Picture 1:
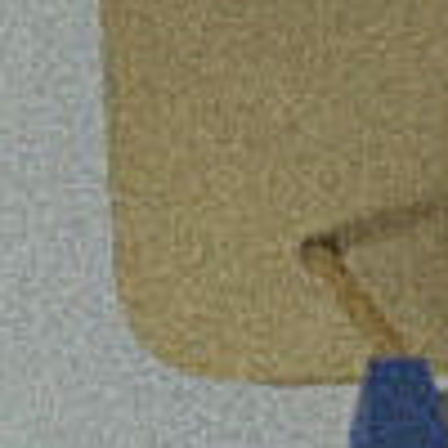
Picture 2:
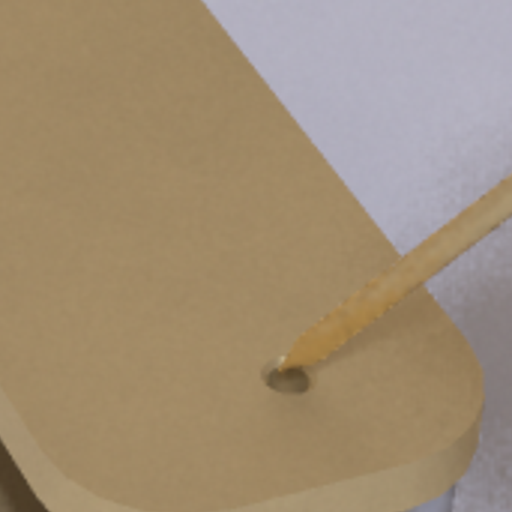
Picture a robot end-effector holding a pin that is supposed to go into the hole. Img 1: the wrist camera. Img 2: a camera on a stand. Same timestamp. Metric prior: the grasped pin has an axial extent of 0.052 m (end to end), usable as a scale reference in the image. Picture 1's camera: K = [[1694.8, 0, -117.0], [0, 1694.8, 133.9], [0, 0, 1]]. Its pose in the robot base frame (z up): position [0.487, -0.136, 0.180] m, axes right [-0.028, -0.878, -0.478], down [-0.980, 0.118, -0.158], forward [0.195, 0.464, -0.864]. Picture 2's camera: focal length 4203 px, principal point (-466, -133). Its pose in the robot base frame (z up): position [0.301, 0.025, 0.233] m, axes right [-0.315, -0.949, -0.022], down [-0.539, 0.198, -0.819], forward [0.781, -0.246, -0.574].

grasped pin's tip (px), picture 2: (280, 371)
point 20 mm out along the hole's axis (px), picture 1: (259, 227)
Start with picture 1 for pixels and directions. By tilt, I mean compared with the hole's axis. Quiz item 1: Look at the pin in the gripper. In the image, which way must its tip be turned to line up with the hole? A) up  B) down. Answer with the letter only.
B
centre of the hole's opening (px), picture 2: (289, 375)
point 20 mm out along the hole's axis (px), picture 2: (312, 165)
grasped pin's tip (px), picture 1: (313, 247)
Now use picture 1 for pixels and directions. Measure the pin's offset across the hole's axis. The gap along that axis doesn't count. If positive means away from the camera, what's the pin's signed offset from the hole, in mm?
+0.7 mm
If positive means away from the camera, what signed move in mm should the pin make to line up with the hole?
-0.7 mm
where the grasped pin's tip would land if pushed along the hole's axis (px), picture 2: (279, 373)
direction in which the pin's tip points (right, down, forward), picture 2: [-0.48, 0.54, 0.69]
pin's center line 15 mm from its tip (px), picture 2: (406, 275)
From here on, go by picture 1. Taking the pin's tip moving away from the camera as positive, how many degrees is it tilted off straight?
32°
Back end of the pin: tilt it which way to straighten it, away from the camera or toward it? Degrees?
Away from the camera, 32°
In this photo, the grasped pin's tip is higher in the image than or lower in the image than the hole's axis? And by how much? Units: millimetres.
0.1 mm higher
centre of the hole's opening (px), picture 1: (321, 251)
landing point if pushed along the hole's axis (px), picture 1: (314, 247)
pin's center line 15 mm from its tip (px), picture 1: (350, 297)
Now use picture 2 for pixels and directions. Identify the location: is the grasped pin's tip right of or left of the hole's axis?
left
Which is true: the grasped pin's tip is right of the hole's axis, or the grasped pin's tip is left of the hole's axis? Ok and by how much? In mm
0.7 mm left
